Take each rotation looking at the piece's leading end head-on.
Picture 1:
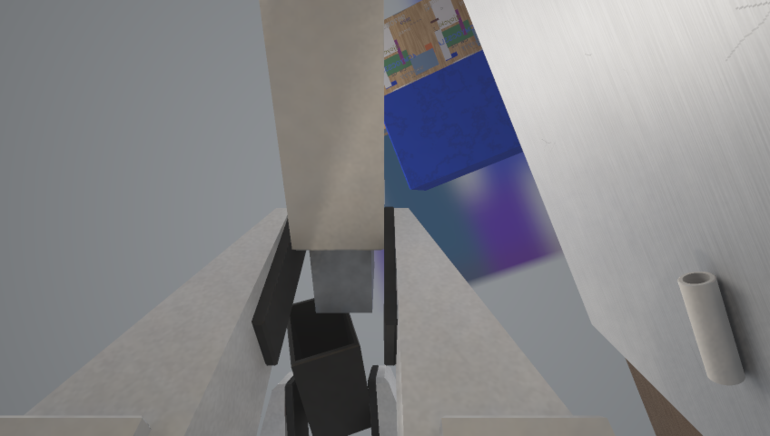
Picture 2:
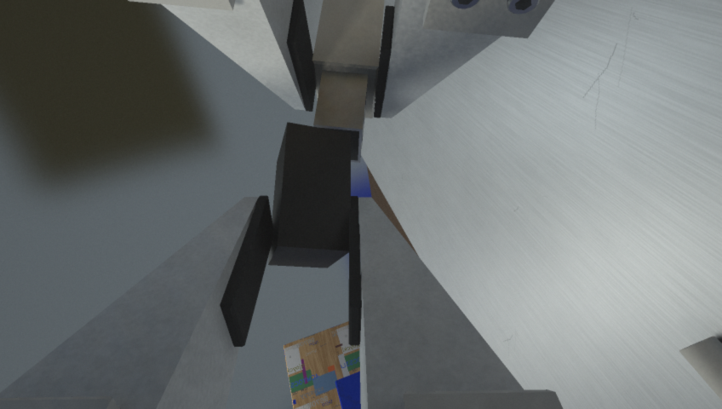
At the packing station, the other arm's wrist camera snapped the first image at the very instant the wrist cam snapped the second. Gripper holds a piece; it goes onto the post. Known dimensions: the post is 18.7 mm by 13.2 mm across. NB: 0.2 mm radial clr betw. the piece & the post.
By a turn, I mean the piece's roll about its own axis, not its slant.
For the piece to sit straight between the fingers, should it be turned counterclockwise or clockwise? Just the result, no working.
Clockwise
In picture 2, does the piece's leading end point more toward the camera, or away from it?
Away
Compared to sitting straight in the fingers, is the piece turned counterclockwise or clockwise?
Counterclockwise
